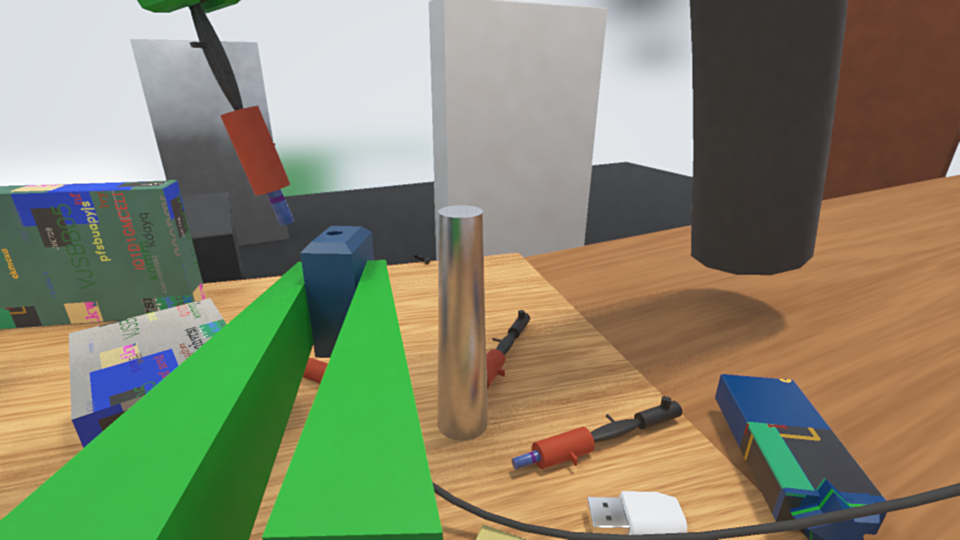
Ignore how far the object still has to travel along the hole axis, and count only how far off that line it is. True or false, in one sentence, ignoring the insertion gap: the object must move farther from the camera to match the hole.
False, it must not move farther from the camera.
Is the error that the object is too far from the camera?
Yes
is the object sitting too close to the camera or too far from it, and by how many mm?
too far from the camera, 14 mm
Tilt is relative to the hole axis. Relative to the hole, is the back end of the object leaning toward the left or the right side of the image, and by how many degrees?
Toward the left side, 14.0 degrees
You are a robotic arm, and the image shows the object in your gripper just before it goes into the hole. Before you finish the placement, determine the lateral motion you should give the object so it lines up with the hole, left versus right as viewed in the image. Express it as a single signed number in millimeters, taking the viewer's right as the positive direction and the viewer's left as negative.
+13 mm
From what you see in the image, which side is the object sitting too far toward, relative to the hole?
The left
